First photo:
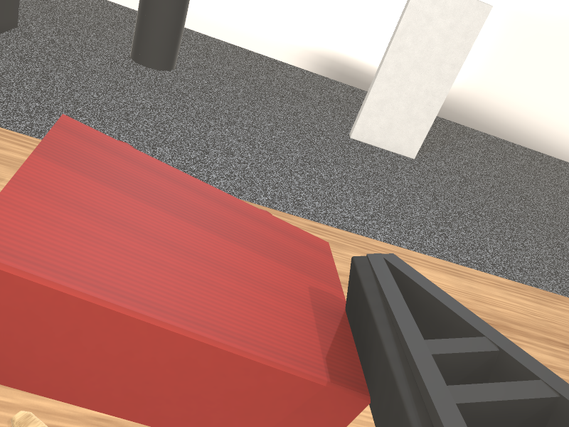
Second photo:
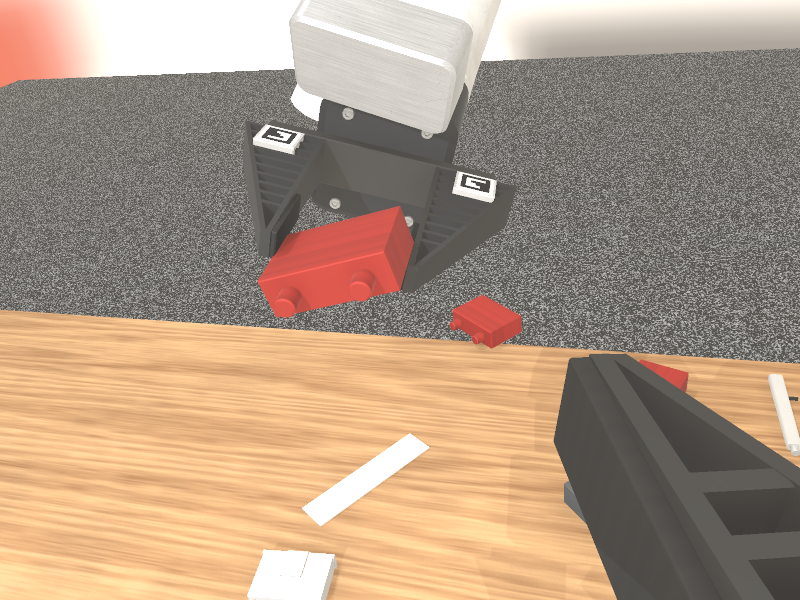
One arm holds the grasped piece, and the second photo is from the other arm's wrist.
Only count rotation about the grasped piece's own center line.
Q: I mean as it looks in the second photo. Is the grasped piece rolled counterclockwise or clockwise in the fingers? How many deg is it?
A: counterclockwise, 30°

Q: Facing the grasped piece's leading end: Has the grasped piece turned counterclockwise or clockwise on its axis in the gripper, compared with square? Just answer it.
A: counterclockwise
